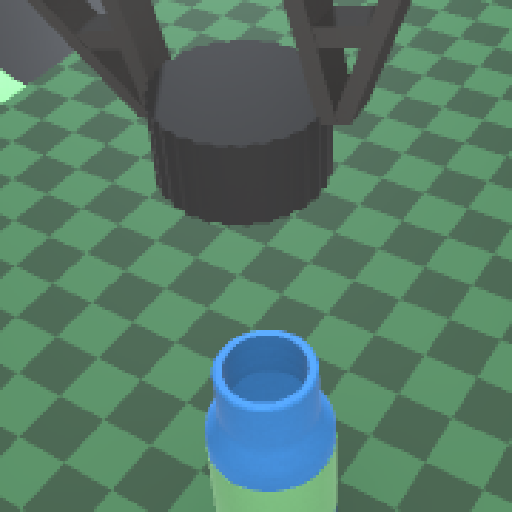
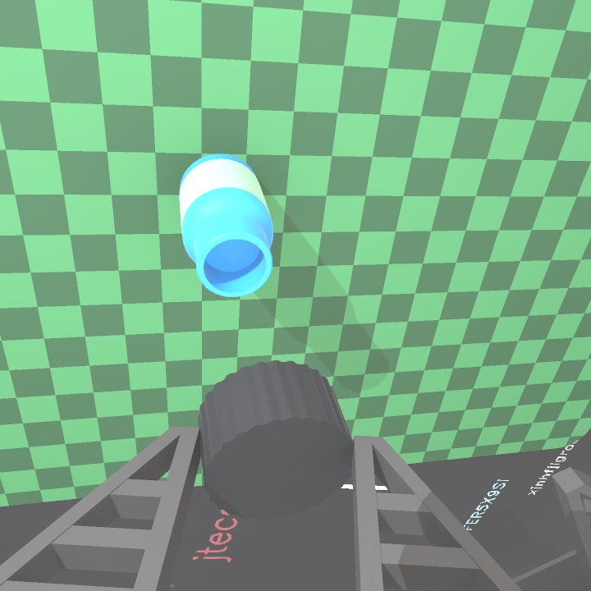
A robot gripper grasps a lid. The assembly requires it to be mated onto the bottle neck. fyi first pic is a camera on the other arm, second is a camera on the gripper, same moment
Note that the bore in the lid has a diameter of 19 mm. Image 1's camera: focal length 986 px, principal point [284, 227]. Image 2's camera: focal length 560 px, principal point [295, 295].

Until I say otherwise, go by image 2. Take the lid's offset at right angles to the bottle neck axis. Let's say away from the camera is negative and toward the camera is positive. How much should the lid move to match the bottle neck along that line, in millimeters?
+2.3 mm
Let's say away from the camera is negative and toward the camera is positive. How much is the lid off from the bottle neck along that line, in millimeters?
-2.3 mm
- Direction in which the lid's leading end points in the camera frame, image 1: [0.03, 0.74, 0.67]
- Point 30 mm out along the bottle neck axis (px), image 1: [253, 229]
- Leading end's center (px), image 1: [243, 166]
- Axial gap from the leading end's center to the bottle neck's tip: 43.2 mm
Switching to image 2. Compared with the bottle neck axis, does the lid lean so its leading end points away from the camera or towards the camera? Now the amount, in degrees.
0°
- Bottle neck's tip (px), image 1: [265, 368]
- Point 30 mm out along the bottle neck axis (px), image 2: [252, 352]
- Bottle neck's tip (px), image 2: [235, 266]
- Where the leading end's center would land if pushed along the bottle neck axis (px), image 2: [238, 274]
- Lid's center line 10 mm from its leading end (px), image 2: [279, 461]
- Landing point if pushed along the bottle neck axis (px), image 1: [262, 379]
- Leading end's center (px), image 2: [267, 413]
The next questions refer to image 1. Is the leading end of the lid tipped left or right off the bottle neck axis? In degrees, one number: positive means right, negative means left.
-1
